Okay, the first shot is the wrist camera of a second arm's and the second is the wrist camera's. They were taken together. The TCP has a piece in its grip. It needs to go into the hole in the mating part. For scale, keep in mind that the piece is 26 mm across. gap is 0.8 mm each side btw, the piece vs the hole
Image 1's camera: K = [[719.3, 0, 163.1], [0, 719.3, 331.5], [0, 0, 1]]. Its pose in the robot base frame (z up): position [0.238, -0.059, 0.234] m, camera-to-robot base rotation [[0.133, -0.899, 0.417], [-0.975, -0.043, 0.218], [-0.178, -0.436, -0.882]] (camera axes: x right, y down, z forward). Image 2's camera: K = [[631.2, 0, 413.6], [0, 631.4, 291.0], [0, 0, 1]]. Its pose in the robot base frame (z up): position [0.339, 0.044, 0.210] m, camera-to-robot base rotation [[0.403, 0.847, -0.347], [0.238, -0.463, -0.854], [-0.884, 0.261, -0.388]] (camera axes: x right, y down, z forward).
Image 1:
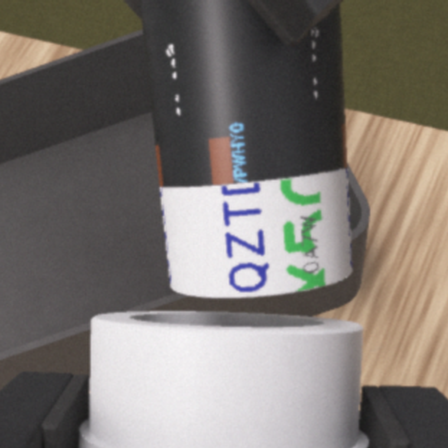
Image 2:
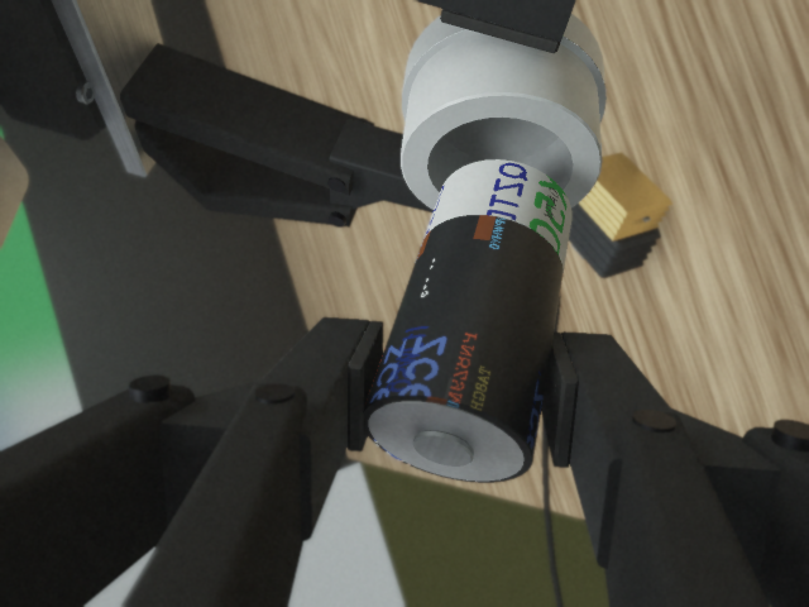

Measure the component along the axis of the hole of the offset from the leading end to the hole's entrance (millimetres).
5.9 mm
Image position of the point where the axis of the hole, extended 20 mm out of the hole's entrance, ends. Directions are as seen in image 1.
[229, 177]
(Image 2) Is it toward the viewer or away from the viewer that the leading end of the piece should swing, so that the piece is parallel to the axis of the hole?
toward
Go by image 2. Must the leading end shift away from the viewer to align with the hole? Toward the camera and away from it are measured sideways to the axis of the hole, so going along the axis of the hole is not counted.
no
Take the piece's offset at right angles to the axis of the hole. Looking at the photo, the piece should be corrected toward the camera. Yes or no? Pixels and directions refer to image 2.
Yes
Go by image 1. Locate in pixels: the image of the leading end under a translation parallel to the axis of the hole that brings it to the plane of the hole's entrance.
[258, 319]
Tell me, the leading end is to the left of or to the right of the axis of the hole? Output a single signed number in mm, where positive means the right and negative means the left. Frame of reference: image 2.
1.3
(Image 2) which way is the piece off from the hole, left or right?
right
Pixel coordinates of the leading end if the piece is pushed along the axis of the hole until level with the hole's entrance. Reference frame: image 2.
[504, 188]
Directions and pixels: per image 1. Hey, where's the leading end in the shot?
[259, 279]
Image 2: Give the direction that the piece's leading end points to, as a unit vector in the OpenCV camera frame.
[0.26, -0.76, 0.59]
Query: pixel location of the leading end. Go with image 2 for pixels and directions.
[503, 211]
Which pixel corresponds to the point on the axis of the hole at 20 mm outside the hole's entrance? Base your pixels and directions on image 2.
[495, 257]
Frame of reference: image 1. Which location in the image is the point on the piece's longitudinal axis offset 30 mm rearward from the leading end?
[243, 60]
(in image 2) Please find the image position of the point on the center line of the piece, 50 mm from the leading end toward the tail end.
[444, 444]
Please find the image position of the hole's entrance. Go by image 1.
[225, 319]
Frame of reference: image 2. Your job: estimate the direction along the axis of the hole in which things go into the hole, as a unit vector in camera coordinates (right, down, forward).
[0.10, -0.86, 0.50]
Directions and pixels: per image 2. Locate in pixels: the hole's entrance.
[498, 170]
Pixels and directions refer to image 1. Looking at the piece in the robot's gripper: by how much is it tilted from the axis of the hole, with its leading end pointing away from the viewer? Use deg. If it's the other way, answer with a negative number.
10
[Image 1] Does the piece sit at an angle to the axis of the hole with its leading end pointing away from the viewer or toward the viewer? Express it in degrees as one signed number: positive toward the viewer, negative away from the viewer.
-10
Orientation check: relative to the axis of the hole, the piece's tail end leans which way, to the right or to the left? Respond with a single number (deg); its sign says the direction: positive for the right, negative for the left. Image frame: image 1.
-7
